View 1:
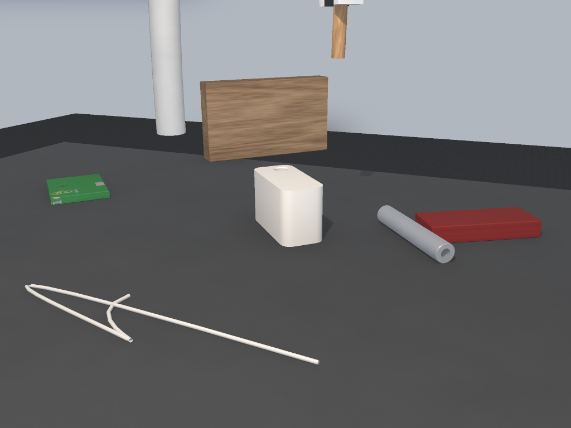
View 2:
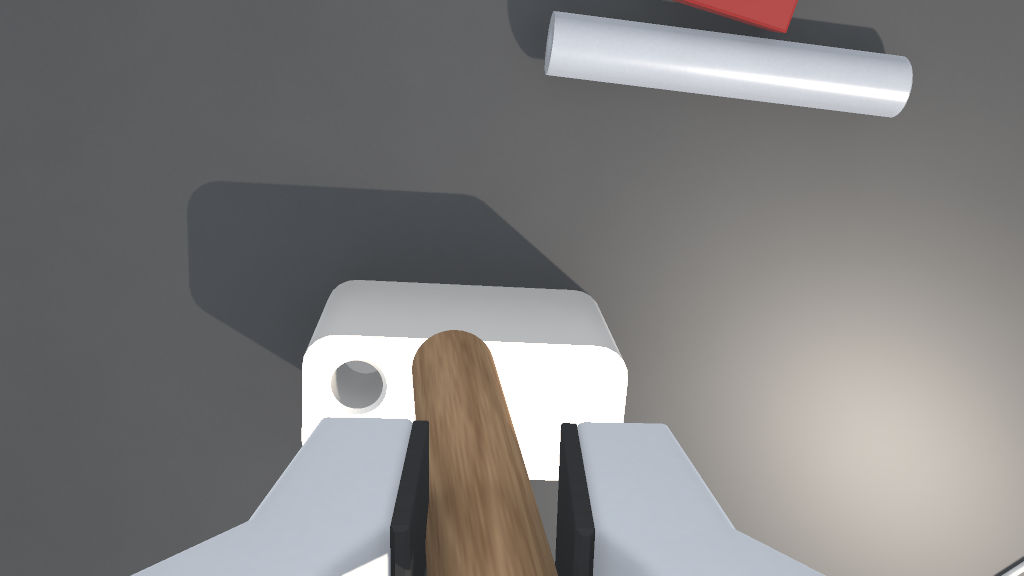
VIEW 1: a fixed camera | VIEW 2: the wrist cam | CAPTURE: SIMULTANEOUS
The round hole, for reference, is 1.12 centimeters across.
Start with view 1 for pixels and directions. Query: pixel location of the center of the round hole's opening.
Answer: (281, 168)
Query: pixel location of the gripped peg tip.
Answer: (338, 57)
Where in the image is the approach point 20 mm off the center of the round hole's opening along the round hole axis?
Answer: (281, 143)
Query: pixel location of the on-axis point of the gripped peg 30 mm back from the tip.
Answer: (340, 14)
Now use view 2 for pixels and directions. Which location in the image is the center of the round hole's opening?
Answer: (356, 386)
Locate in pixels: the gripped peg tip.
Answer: (453, 368)
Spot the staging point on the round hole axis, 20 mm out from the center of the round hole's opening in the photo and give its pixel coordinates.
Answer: (346, 425)
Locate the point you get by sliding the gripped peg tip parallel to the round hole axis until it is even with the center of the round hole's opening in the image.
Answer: (454, 218)
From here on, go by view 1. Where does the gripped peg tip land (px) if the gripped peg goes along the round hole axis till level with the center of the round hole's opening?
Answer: (335, 169)
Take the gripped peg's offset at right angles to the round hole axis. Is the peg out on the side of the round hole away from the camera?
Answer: No
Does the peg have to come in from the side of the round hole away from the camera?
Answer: No
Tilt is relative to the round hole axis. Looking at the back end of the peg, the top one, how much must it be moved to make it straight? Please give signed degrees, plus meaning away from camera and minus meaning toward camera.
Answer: +4°
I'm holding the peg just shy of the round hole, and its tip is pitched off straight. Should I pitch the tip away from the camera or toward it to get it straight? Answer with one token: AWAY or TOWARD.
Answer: TOWARD
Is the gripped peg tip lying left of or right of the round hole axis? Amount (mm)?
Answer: Right, 42.5 mm
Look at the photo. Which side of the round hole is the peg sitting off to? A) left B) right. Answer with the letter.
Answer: B
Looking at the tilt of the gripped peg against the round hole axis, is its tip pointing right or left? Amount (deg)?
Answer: Left, 1°
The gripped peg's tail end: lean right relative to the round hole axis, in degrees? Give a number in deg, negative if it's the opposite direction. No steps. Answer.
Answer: 1
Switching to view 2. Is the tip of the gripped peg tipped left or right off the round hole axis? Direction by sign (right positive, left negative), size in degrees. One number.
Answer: -4
